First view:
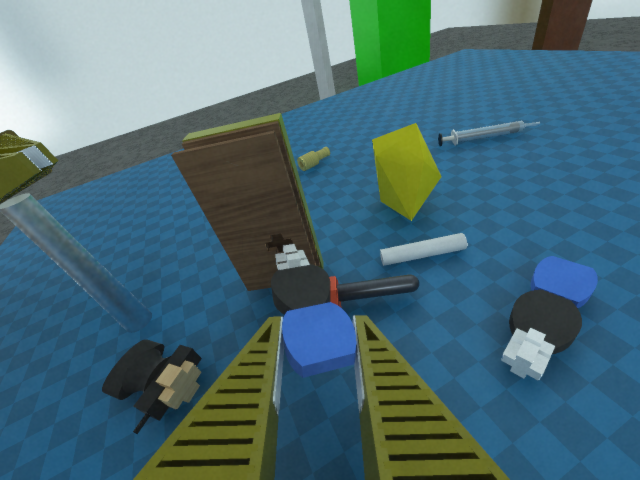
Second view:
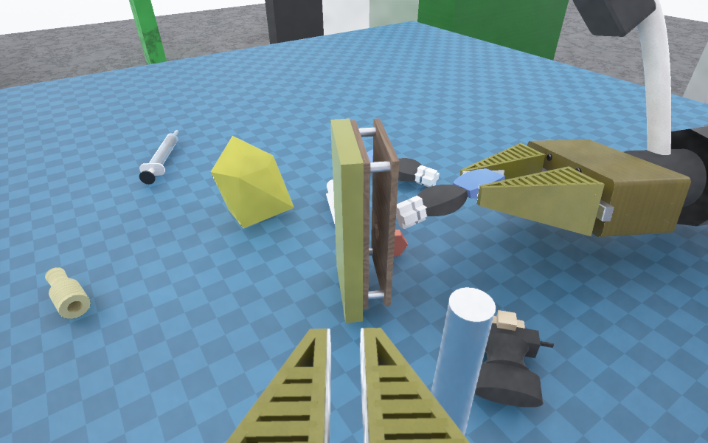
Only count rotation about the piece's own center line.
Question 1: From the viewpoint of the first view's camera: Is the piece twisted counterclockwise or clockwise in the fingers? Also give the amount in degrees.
counterclockwise, 1 degree
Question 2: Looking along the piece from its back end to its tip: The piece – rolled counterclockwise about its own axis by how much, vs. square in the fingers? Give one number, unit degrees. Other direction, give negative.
1
